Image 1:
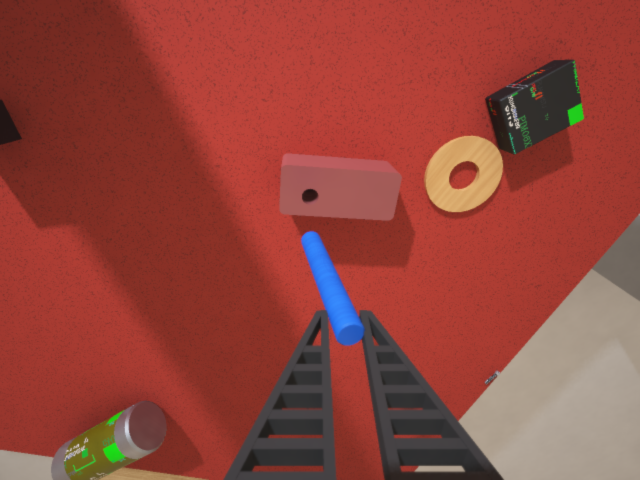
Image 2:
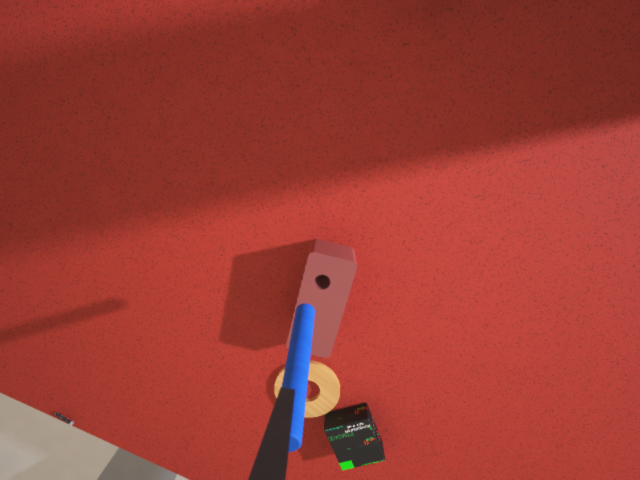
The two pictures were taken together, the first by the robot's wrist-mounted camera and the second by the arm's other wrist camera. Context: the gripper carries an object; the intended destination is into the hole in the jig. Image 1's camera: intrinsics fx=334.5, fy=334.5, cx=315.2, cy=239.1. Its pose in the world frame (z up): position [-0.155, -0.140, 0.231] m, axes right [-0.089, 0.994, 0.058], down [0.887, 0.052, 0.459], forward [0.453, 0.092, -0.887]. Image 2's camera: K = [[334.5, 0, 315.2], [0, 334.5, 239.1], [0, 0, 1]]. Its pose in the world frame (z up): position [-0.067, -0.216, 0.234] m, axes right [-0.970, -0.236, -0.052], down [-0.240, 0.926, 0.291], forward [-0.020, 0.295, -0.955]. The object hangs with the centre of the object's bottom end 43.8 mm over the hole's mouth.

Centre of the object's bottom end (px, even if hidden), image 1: (310, 239)
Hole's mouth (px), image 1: (310, 196)
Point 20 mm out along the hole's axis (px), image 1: (311, 208)
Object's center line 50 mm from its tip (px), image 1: (333, 295)
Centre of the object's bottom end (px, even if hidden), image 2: (305, 310)
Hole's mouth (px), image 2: (322, 282)
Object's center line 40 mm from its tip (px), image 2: (297, 368)
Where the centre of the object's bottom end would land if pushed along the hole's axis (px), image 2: (310, 277)
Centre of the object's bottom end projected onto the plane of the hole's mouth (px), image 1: (307, 208)
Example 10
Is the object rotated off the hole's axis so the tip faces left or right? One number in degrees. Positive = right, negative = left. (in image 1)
-8
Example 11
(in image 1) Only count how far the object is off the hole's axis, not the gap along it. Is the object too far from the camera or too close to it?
Too far from the camera, by 7.8 mm.
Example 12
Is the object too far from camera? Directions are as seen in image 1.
Yes
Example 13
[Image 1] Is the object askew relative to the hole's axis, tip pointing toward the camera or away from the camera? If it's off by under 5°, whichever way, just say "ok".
ok
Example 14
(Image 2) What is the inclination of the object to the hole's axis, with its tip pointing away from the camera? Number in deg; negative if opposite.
-8
